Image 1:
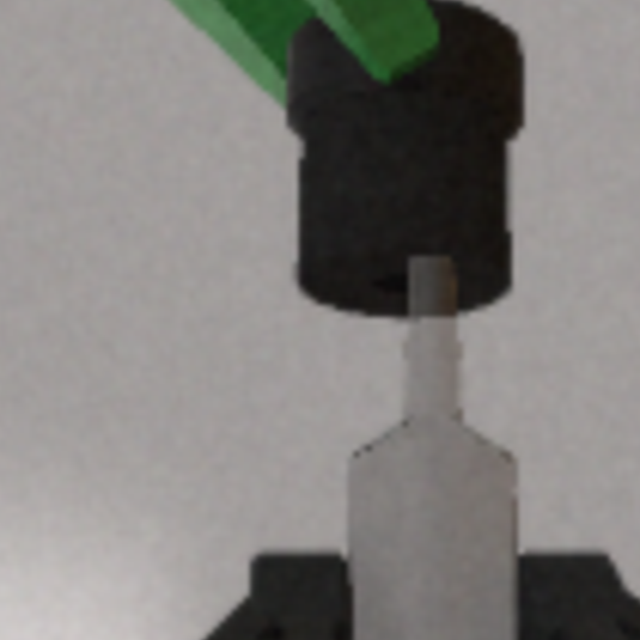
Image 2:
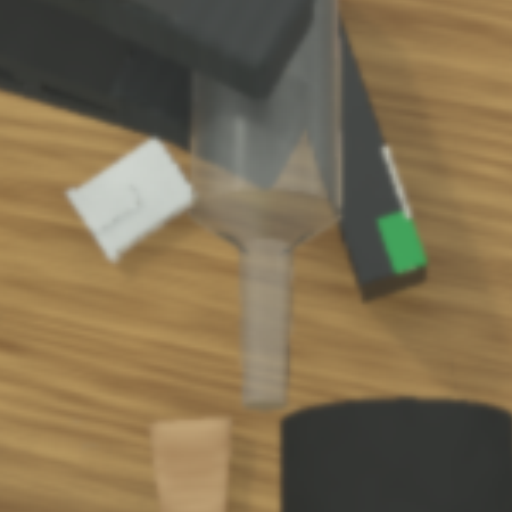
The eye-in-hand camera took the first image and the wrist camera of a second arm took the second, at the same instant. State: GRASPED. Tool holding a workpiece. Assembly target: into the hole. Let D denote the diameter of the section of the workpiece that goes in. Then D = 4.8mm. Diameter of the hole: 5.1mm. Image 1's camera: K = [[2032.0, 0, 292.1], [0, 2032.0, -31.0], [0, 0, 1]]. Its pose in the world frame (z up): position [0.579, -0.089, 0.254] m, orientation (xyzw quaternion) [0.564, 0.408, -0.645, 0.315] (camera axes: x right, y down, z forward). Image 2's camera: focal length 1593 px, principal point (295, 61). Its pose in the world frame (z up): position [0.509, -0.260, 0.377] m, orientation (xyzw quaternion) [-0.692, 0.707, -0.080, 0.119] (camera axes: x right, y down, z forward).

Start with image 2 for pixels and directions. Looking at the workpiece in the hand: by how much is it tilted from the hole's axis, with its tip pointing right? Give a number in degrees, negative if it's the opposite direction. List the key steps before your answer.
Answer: Tip at (265, 405)
20 mm back along its center line: (266, 176)
If it were straight, that would be at (266, 176)
The difference has a component of 0.0 px right
At about 11.43 px/mm, that's 0.0 / 11.43 = 0.0 mm
Its rear end leans asin(0.0 / 20) = 0° that way
Answer: 0
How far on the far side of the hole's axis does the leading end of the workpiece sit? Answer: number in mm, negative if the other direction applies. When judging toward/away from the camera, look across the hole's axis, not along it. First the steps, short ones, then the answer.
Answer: Image 2: tip at (265, 405), hole at (397, 422)
Image 1: tip at (432, 262), hole at (403, 284)
Let g be the gap along the axis, d the offset away from image 2's camera, and s the offset to the right in image 2
s ≈ -10.7 mm
In image 2 it looks 1.5 mm out along the axis: 0.98 g - 0.2 d - 0.01 s = 1.5
In image 1 it looks 2.3 mm across the axis (right is positive): 1.0 d - 0.07 s = 2.3
Solving: g = 1.7 mm, d = 1.6 mm
Answer: +1.6
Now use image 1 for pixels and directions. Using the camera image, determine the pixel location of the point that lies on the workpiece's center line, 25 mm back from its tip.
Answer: (433, 568)
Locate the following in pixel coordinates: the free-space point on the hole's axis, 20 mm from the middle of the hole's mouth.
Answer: (403, 512)
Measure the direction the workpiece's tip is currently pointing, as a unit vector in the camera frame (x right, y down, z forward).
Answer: [0.03, -0.88, 0.47]
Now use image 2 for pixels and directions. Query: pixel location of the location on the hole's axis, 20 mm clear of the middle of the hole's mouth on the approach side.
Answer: (390, 188)
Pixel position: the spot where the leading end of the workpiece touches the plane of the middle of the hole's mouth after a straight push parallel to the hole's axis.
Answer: (265, 427)
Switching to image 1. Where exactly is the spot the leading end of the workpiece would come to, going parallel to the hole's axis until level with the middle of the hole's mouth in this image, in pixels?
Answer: (432, 242)
